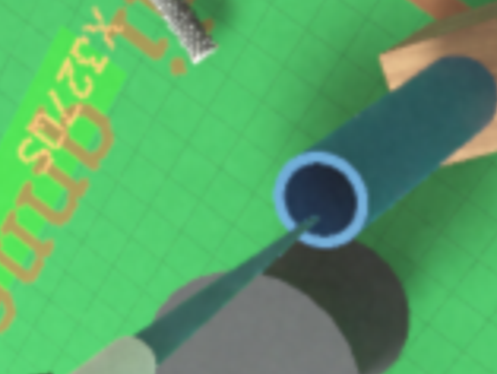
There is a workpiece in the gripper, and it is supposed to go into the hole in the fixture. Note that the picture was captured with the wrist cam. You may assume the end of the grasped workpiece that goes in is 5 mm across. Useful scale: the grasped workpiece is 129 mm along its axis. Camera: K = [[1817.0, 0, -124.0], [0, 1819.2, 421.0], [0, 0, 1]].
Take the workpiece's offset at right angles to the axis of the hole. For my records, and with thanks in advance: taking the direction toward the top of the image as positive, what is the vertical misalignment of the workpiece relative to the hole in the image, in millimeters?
+0.8 mm
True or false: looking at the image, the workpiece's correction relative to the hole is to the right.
False
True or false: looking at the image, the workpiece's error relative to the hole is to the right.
True
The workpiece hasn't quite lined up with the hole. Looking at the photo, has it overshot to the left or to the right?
It has overshot to the right.
